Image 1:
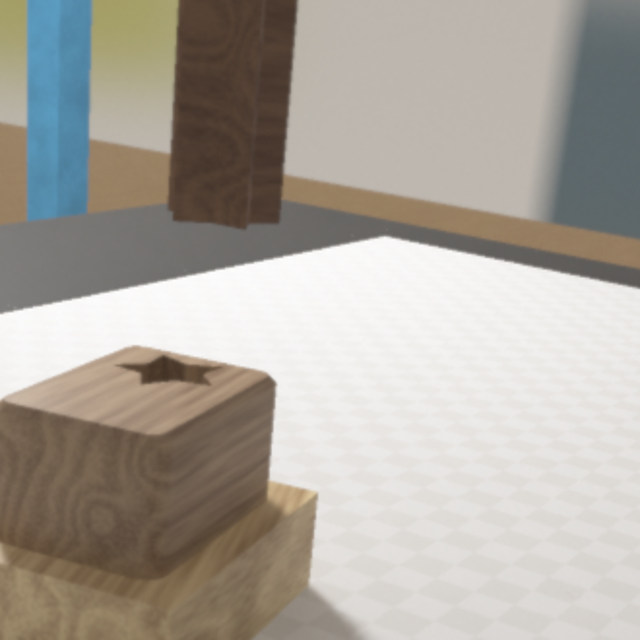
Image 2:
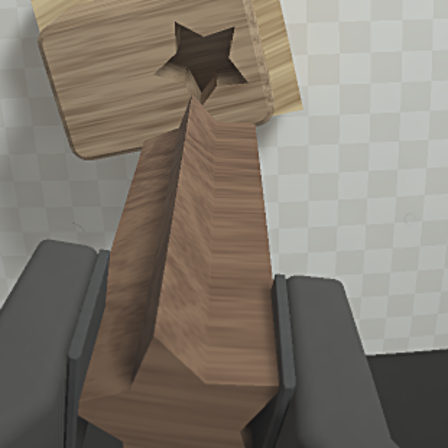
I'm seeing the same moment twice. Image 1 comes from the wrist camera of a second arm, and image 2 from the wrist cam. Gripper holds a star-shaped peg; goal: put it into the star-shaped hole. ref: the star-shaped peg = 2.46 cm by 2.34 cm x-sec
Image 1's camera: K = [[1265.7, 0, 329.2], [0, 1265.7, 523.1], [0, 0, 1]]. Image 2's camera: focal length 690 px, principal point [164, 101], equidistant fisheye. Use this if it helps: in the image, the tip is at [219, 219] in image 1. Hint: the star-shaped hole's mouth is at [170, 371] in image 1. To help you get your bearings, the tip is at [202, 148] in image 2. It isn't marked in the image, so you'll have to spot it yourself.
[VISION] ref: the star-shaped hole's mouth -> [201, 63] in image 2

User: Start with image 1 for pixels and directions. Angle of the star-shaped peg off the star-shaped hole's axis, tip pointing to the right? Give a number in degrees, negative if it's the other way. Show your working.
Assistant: Tip at [219, 219]
30 mm back along its center line: [229, 69]
If it were straight, that would be at [228, 69]
The difference has a component of 0.7 px to the right
At about 4.95 px/mm, that's 0.7 / 4.95 = 0.1 mm
Its back end leans asin(0.1 / 30) = 0° that way
Final answer: 0
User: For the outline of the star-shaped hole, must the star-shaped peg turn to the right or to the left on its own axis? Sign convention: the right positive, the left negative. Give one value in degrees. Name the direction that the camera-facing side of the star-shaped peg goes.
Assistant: 22
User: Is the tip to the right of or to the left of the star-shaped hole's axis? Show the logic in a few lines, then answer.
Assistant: Tip at [219, 219], star-shaped hole at [170, 371]
Gap along the axis ≈ 35.5 mm
Pushed straight in, it lands at [209, 379]
Its miss has a component of 39.2 px to the right
Scale that way ≈ 4.49 px/mm
Offset = 39.2 / 4.49 = 8.7 mm
Final answer: right
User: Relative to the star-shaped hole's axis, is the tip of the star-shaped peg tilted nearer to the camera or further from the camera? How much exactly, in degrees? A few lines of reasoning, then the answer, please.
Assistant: If it were straight, the star-shaped peg would be seen about 80° from end-on
It's seen about 82° from end-on
Its back end leans 82 - 80 = 2° further from the camera, so its tip points nearer to the camera
Final answer: nearer, 2 deg
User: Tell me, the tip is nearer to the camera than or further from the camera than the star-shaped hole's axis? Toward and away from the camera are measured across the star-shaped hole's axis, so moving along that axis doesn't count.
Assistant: nearer
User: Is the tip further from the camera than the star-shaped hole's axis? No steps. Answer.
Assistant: no
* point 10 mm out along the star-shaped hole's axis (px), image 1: [172, 327]
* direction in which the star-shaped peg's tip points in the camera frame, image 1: [-0.10, 0.93, 0.36]
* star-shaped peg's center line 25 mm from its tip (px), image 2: [198, 198]
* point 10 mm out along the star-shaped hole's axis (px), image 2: [199, 74]
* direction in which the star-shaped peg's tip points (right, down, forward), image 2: [0.08, -0.30, 0.95]
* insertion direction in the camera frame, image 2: [0.10, -0.31, 0.94]
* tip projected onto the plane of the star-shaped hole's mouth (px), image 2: [209, 99]
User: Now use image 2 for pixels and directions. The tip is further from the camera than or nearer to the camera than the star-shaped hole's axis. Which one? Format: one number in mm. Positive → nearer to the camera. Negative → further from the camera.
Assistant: -9.4
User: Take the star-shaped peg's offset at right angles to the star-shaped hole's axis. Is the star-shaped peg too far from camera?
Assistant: Yes
